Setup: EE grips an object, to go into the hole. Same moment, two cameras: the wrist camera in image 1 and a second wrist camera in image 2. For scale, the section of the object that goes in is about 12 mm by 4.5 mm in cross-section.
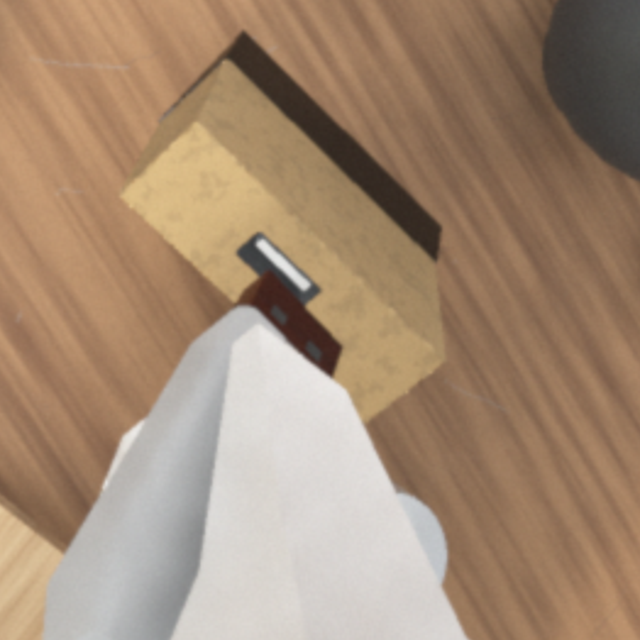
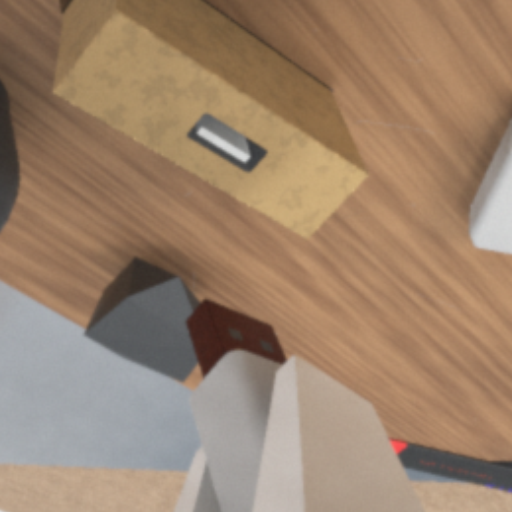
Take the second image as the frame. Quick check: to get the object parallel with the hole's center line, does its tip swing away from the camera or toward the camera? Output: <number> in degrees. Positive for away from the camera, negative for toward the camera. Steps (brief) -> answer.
If it were straight, the object would be seen about 44° from end-on
It's seen about 45° from end-on
Its rear end leans 45 - 44 = 1° away from the camera, so its tip points toward the camera
So: 1

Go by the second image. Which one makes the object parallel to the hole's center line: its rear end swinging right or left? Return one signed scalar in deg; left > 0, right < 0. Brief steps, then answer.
Tip at (229, 323)
10 mm back along its center line: (249, 376)
If it were straight, that would be at (238, 378)
The difference has a component of 11.7 px right
At about 8.13 px/mm, that's 11.7 / 8.13 = 1.4 mm
Its rear end leans asin(1.4 / 10) = 8° that way, so its tip points left
So: 8

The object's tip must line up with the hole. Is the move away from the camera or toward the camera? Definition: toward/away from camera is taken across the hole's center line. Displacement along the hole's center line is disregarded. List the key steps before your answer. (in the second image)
The second image: tip at (229, 323), hole at (228, 143)
The first image: tip at (293, 318), hole at (278, 271)
Let g be the gap along the axis, d the offset away from the second image's camera, and s the offset to the right in the second image
s ≈ -4.4 mm
In the second image it looks 23.5 mm out along the axis: 0.53 g + 0.85 d + 0.03 s = 23.5
In the first image it looks 4.7 mm out along the axis: 0.47 g - 0.87 d + 0.16 s = 4.7
Solving: g = 29.2 mm, d = 9.6 mm
So: toward

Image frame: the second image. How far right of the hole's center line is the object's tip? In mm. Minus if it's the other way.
-4.4
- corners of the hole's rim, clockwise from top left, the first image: (233, 252), (259, 229), (323, 290), (297, 312)
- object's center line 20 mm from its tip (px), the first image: (246, 424)
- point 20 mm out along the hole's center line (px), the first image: (264, 349)
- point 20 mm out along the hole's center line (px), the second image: (243, 219)
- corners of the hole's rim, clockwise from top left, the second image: (205, 111), (269, 151), (249, 174), (185, 135)
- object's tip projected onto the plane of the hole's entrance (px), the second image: (210, 198)
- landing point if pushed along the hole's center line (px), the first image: (308, 208)

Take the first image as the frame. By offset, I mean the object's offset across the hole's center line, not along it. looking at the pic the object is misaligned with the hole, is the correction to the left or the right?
to the left

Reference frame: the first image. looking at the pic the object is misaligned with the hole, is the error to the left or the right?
to the right

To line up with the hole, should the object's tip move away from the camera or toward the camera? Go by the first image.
away
